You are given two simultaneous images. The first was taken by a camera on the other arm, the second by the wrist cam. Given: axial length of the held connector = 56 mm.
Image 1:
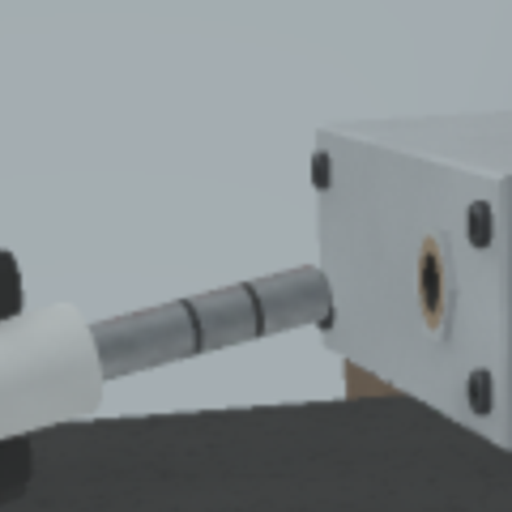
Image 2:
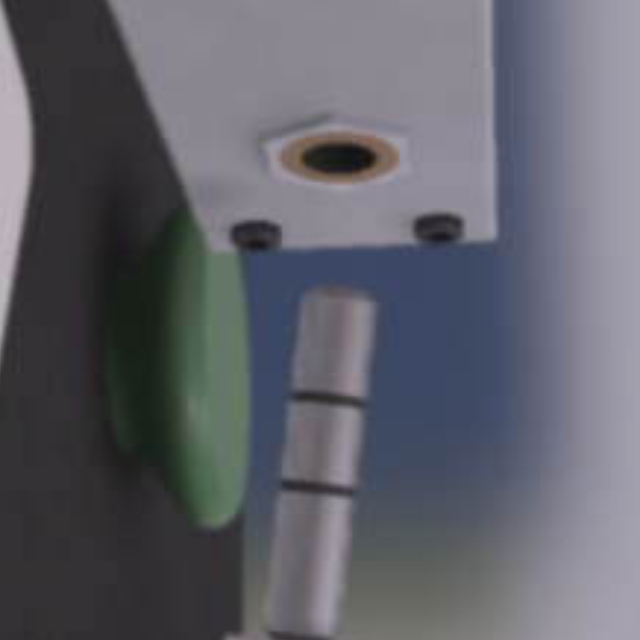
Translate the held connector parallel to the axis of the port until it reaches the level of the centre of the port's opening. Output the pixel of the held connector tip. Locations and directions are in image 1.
(431, 282)

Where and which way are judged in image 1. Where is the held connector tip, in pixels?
(322, 290)

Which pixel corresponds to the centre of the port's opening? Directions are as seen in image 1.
(431, 283)

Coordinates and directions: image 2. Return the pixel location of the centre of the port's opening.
(339, 158)

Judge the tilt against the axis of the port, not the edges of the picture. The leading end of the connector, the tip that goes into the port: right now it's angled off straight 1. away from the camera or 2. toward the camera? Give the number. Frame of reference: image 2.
2

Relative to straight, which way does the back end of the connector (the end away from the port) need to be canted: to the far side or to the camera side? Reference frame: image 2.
Camera side

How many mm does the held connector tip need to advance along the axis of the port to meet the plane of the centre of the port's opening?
12.4 mm

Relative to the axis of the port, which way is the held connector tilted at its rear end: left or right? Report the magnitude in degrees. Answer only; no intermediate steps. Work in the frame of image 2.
Left, 7.6°

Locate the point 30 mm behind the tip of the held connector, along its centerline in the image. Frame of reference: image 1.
(78, 357)

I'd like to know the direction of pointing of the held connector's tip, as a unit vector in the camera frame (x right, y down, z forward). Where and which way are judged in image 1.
[0.90, -0.30, 0.30]

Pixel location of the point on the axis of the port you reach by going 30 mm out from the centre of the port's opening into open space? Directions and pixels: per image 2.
(344, 490)

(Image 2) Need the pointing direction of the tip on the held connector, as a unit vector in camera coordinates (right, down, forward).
[0.11, -0.99, 0.09]

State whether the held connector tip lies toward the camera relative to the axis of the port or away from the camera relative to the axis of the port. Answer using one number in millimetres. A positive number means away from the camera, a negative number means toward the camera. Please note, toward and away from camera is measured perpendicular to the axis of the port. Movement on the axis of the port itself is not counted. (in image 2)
-0.1

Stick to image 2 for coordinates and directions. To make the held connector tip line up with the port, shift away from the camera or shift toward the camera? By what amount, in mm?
Away, 0.1 mm

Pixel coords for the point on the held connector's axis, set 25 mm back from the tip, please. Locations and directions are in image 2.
(306, 583)

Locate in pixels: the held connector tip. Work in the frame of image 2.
(341, 290)

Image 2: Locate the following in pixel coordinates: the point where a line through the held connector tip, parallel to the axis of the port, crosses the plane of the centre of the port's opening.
(339, 158)
